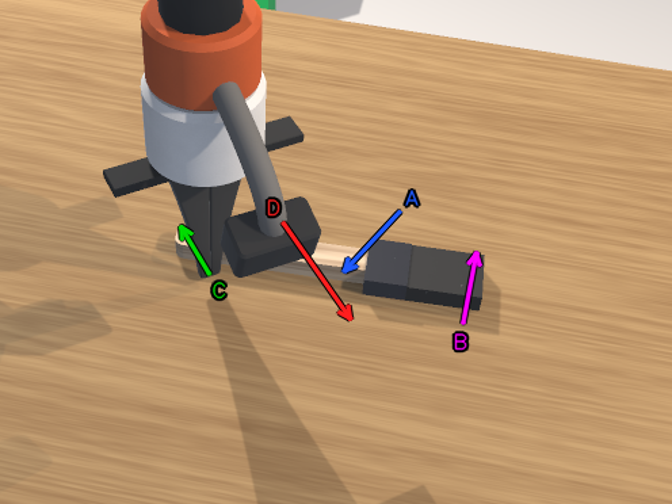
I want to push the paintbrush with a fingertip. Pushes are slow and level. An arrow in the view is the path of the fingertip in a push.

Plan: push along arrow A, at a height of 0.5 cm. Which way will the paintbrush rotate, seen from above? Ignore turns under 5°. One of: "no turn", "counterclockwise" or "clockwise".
no turn
